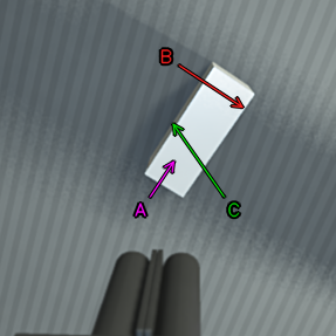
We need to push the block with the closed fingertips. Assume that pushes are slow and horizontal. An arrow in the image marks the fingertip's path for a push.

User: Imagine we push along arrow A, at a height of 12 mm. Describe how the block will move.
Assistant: It slides along with almost no turn.
